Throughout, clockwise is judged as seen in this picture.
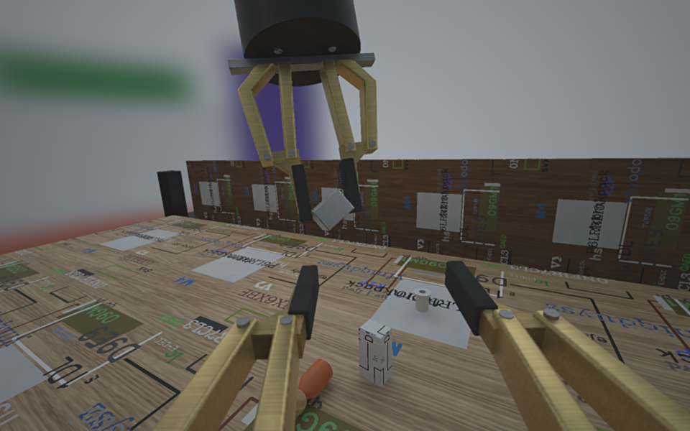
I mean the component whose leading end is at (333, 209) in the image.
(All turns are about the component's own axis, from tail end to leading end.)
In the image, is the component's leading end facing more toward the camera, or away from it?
toward
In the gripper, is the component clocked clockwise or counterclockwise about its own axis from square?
counterclockwise
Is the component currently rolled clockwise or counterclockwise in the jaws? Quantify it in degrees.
counterclockwise, 31.9°
